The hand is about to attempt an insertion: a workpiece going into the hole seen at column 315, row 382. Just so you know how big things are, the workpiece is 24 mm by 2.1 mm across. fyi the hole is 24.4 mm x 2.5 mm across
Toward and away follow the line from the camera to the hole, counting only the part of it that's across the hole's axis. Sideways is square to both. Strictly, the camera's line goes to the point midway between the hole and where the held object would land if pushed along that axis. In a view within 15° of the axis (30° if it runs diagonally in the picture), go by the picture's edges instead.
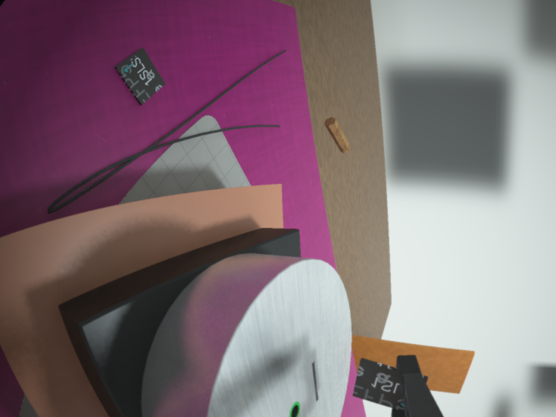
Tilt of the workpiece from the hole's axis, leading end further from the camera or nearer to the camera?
nearer

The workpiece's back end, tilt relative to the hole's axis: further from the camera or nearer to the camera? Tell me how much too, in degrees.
further, 7 deg

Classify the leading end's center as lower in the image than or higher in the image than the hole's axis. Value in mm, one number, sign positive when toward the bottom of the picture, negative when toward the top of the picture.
-6.7

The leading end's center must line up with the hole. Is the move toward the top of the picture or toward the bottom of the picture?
down

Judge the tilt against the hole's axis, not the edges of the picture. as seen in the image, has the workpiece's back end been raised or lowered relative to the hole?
it's been lowered.

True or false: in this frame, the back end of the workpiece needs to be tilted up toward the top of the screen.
True

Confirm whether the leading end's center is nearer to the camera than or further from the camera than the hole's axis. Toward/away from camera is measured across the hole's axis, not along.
further

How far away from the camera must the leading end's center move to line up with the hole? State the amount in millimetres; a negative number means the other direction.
-7.2

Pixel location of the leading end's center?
(356,377)

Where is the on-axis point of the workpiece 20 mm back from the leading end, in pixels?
(396,389)

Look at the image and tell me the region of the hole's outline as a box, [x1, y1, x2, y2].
[311, 360, 318, 402]

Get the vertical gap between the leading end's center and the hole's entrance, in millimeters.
17.3 mm

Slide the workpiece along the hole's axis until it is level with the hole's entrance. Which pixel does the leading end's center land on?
(323,370)

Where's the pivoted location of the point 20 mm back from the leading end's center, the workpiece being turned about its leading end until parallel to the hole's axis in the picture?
(397,385)
